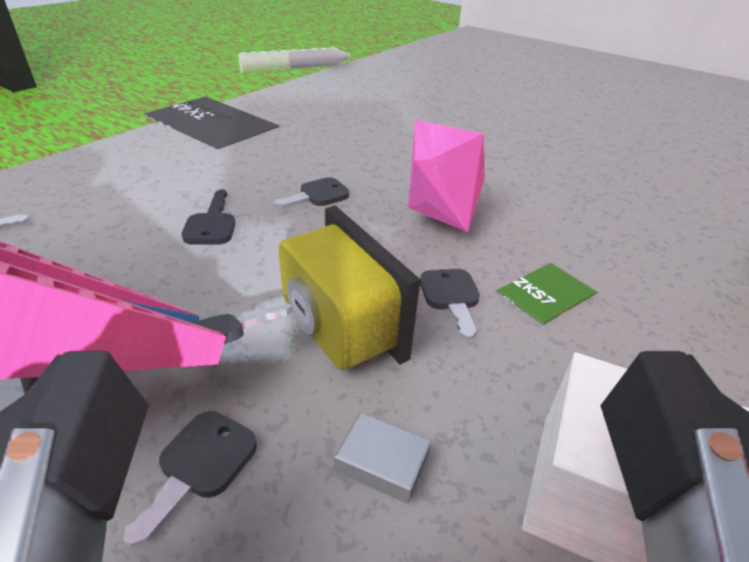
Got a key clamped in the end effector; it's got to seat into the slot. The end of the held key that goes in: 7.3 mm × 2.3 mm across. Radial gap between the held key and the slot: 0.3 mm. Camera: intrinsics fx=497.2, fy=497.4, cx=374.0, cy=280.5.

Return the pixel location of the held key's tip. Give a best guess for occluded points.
(291, 308)
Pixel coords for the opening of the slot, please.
(300, 307)
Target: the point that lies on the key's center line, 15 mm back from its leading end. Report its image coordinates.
(250, 320)
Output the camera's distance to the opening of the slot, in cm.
18.1 cm
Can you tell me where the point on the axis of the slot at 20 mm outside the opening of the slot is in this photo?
(247, 327)
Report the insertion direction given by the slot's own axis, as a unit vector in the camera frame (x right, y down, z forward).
[0.83, -0.32, 0.46]
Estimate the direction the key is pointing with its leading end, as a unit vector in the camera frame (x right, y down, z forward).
[0.87, -0.25, 0.43]
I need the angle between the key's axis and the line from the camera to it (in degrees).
75°
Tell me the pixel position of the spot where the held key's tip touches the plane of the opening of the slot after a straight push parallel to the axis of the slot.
(300, 304)
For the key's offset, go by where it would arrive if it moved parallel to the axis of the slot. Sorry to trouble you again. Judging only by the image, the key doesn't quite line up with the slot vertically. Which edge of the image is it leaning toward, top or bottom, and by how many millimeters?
Top, 0.8 mm
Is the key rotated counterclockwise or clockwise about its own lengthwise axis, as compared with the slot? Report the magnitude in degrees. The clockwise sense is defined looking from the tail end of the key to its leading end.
counterclockwise, 26°
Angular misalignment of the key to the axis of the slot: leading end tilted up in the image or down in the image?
down
